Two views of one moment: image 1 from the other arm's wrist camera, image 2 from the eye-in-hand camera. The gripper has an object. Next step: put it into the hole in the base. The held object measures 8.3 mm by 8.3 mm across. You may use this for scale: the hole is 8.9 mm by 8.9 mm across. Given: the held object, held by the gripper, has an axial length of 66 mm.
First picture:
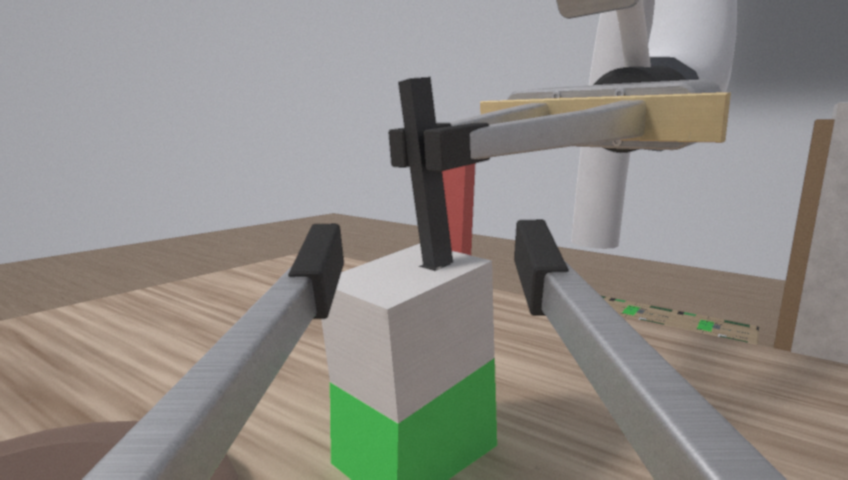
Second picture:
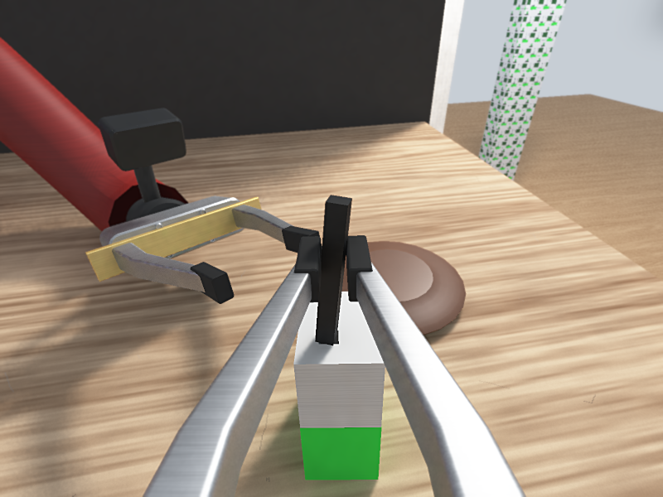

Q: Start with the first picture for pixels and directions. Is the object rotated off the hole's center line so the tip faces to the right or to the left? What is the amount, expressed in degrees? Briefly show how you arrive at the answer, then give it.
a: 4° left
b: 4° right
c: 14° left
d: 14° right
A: Tip at (438, 263)
50 mm back along its center line: (420, 125)
If it were straight, that would be at (429, 125)
The difference has a component of 9.6 px to the left
At about 2.92 px/mm, that's 9.6 / 2.92 = 3.3 mm
Its back end leans asin(3.3 / 50) = 4° that way, so its tip points to the right
=> b
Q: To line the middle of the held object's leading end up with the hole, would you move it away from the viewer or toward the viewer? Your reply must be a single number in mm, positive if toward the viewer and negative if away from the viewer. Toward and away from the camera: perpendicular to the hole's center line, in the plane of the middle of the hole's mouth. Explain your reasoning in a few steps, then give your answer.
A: The first picture: tip at (438, 263), hole at (434, 265)
The second picture: tip at (326, 337), hole at (328, 337)
Let g be the gap along the axis, d the offset away from the first picture's camera, and s the offset to the right in the first picture
s ≈ 1.3 mm
In the first picture it looks 0.5 mm out along the axis: 0.94 g + 0.34 d = 0.5
In the second picture it looks 0.0 mm out along the axis: 0.75 g - 0.5 d - 0.45 s = 0.0
Solving: g = 0.6 mm, d = -0.2 mm
=> -0.2
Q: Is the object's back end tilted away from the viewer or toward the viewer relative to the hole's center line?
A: Away
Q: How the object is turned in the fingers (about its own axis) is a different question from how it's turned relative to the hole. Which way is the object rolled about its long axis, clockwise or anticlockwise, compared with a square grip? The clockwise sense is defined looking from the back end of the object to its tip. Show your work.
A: Across its tip, its midline runs from (428, 266) to (447, 261)
Square in the fingers, that would run from (430, 266) to (445, 260)
So it's rolled about 13° clockwise
=> Clockwise
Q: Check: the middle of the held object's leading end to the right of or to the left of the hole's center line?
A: Right
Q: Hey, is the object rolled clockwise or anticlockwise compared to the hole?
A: Clockwise
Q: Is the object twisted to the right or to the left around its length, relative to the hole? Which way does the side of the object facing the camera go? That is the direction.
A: Left
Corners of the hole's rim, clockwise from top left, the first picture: (417, 266), (434, 259), (451, 264), (435, 271)
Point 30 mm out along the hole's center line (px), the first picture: (429, 185)
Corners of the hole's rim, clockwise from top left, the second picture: (319, 330), (338, 330), (338, 344), (318, 344)
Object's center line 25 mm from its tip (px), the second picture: (330, 292)
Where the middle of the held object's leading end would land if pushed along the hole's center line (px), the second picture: (326, 338)
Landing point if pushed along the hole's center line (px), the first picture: (438, 265)
